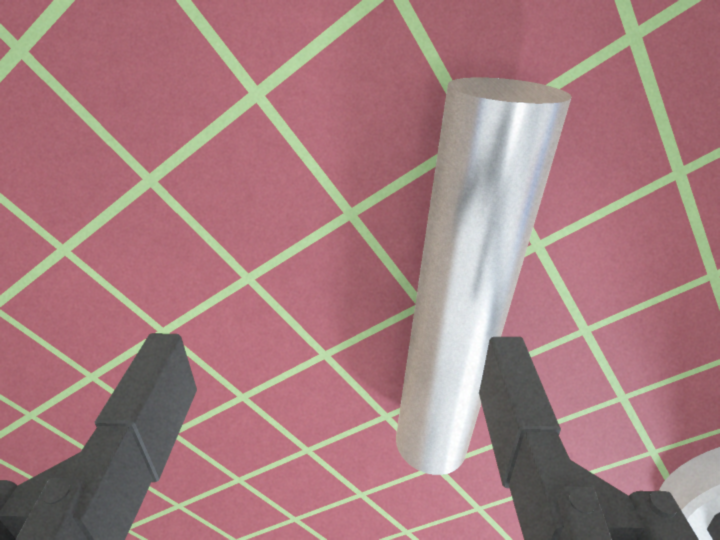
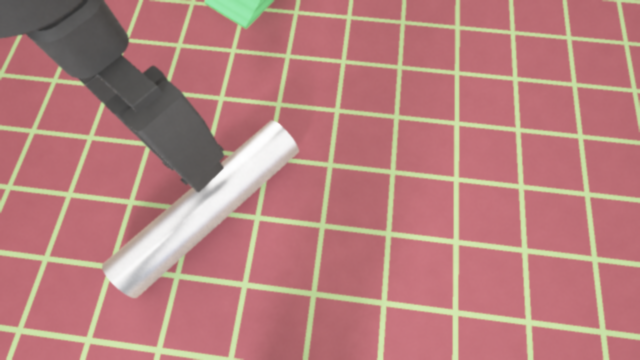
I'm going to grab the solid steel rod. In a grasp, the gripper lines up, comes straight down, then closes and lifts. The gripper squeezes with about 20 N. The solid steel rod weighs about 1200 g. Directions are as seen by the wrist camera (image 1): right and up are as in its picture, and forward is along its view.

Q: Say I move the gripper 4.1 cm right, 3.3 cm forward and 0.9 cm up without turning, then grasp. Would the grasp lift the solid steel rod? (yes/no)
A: no

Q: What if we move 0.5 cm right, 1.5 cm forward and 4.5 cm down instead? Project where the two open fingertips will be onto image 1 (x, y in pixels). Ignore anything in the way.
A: (223, 489) and (486, 494)

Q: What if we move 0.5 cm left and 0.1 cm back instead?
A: (170, 364) and (466, 367)

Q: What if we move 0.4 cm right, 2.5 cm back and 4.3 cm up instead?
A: (165, 206) and (527, 207)

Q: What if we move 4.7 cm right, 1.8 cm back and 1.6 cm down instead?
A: (345, 438) and (687, 443)
